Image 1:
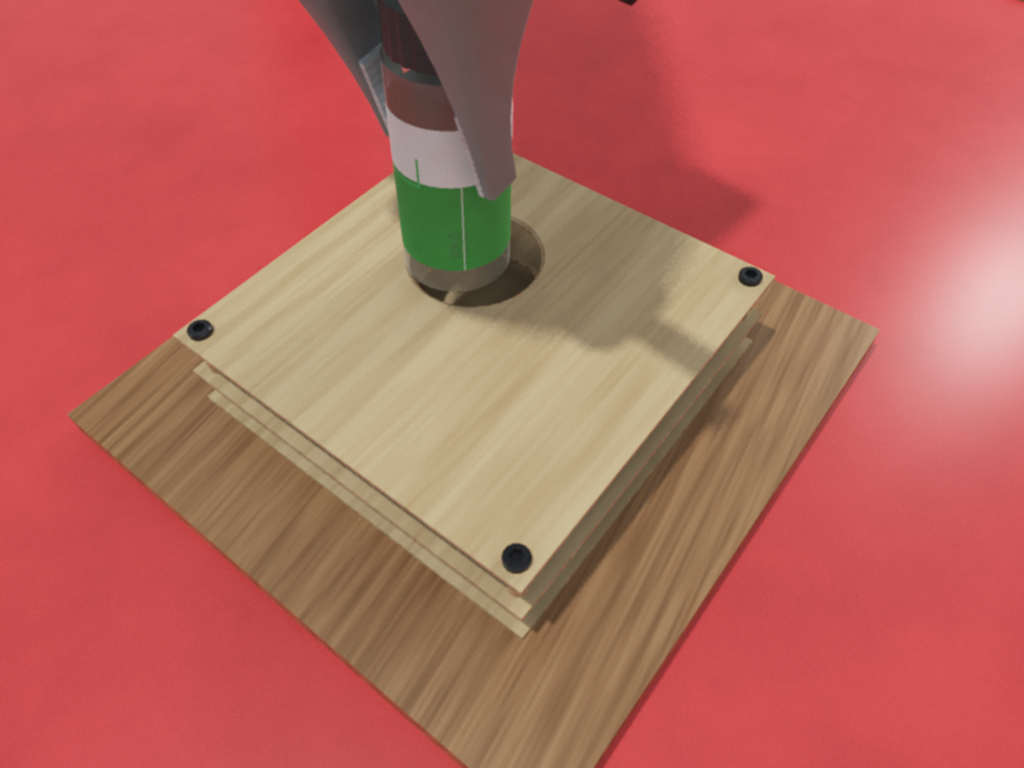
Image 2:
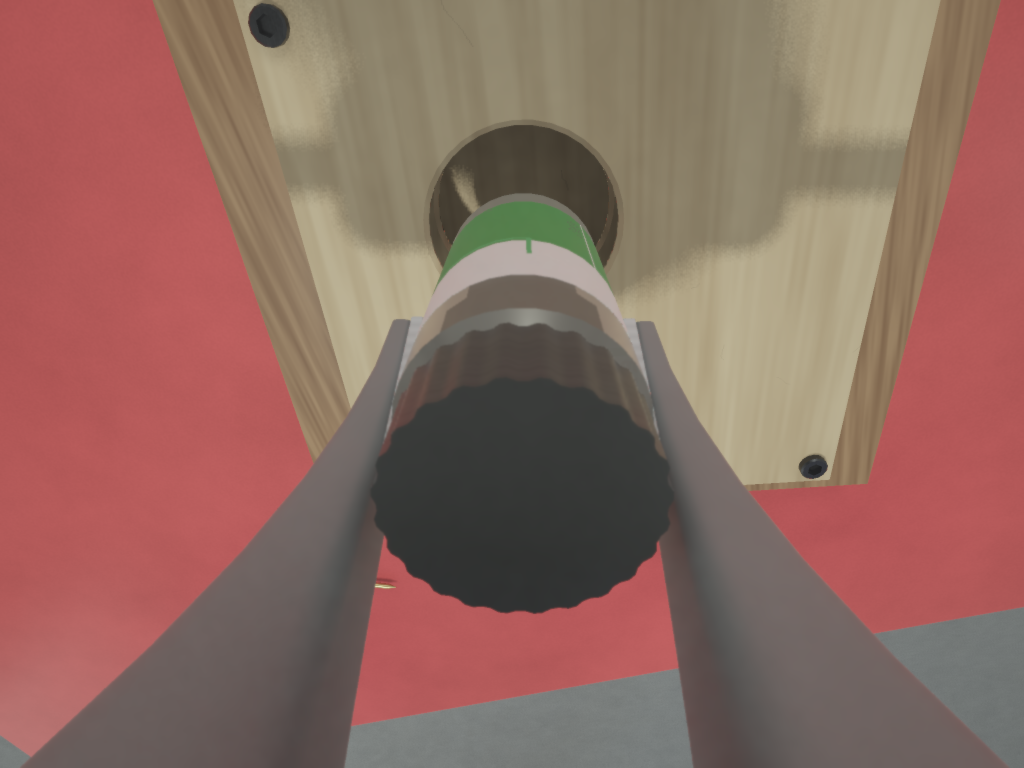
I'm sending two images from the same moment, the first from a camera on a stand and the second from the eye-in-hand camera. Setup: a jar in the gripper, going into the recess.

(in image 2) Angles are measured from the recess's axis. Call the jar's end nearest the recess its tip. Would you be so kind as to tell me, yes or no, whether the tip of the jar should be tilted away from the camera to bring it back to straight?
No

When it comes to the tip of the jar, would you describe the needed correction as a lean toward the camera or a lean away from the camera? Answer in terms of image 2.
Toward

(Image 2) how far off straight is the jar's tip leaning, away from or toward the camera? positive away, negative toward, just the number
+2.8°

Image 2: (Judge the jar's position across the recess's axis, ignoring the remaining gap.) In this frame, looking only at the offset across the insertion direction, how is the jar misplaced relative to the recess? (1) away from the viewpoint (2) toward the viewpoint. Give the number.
1

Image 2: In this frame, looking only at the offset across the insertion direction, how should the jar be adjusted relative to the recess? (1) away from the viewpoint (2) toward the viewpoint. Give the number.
2
